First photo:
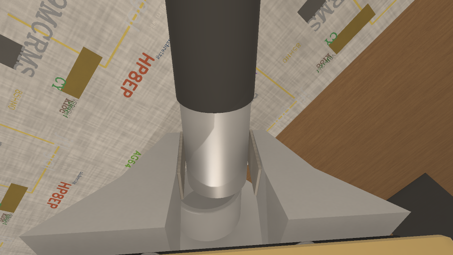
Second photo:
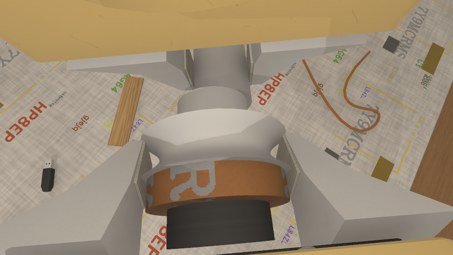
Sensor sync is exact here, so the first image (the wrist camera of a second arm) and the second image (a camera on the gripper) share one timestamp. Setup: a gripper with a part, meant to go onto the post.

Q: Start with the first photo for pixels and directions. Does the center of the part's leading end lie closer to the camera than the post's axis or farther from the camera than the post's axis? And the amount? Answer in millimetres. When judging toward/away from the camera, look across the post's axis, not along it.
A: 3.5 mm closer
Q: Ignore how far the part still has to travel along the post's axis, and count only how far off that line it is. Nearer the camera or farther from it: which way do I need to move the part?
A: Farther from it.
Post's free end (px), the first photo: (217,175)
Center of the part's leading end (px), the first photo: (206,184)
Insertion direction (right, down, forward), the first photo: [0.00, -0.85, -0.53]
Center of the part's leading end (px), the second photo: (212,104)
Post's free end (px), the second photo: (223,104)
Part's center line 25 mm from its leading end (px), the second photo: (215,159)
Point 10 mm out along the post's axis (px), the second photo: (225,124)
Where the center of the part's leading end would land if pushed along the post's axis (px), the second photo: (212,101)
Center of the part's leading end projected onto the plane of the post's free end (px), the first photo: (206,181)
